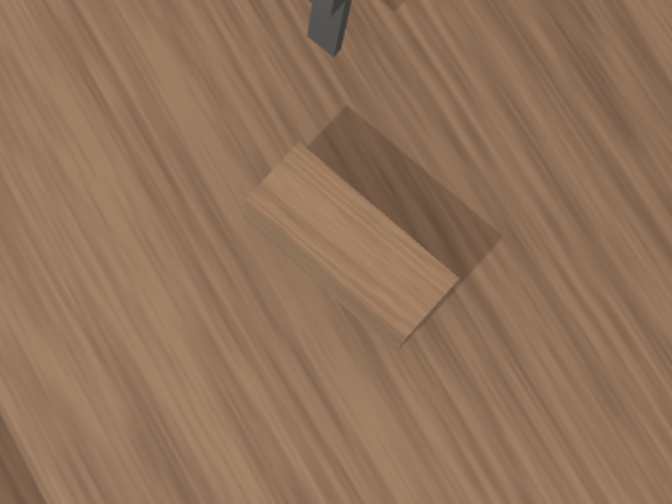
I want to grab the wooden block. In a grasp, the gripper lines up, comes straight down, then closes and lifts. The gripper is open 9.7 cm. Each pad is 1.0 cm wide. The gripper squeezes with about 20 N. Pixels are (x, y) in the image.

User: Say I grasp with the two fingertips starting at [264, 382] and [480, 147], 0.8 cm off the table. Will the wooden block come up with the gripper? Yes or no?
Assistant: Yes
